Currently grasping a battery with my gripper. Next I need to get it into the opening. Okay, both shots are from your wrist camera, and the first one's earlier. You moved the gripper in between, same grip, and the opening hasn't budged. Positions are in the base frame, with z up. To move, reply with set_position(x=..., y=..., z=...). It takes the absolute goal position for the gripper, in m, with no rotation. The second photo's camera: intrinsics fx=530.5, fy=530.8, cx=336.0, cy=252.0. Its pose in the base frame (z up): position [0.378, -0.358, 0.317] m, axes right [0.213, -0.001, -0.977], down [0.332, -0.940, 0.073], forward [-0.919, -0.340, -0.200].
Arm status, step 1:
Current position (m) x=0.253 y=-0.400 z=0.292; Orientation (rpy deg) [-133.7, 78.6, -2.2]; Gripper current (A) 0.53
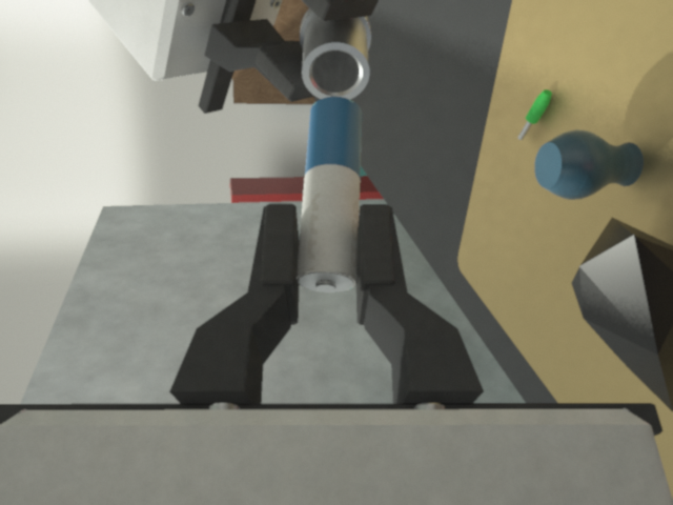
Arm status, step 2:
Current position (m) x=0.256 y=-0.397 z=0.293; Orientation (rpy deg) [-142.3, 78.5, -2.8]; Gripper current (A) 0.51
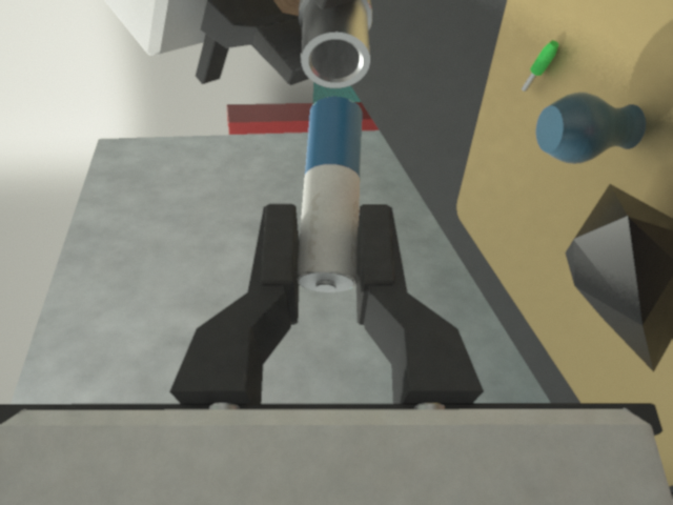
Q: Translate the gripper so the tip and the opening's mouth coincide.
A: set_position(x=0.232, y=-0.384, z=0.288)
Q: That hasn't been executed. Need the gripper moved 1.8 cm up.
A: set_position(x=0.256, y=-0.397, z=0.311)
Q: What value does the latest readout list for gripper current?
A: 0.51 A
